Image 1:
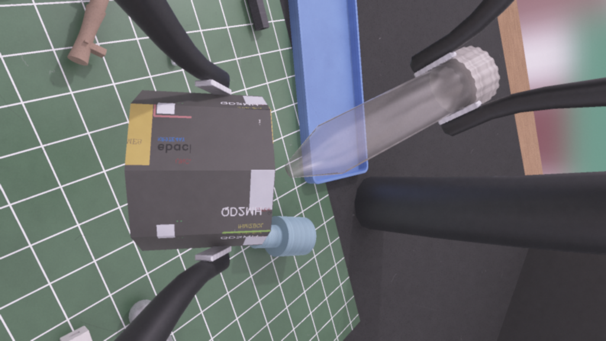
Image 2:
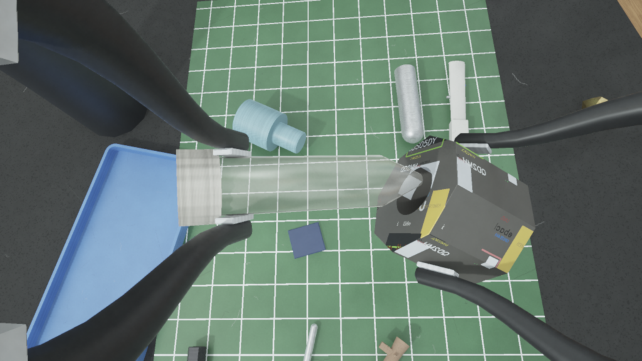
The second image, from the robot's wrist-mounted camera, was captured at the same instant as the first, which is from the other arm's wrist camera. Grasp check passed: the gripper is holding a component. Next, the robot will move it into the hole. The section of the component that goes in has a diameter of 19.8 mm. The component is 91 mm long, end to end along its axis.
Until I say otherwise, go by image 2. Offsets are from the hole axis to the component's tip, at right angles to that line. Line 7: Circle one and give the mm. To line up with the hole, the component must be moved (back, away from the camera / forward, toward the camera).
Back, away from the camera, 11.6 mm
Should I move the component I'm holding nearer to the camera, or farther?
I should move it farther.
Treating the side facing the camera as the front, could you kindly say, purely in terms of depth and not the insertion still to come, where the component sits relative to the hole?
In front of it
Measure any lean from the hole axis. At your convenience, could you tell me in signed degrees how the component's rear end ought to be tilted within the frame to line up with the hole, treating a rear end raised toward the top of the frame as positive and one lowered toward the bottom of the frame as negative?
+26°
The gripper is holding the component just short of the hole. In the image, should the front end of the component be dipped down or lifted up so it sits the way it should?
down
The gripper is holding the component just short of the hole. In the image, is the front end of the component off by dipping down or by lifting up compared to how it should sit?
up
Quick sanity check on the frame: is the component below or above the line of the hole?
Above
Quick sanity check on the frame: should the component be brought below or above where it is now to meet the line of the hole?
Below
